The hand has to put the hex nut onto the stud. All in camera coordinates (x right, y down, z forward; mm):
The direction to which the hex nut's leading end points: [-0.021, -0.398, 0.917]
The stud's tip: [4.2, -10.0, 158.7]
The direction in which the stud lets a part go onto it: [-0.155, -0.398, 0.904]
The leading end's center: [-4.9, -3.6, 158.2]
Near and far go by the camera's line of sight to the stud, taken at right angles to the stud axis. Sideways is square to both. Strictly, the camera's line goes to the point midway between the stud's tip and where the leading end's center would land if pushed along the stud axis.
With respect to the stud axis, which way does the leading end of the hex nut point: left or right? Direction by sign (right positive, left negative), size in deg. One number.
7
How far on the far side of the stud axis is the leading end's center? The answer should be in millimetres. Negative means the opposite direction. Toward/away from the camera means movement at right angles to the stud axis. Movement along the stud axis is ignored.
1.9
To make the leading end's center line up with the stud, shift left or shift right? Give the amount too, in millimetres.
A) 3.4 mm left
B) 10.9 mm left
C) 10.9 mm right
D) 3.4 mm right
C
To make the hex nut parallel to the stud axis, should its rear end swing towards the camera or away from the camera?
away
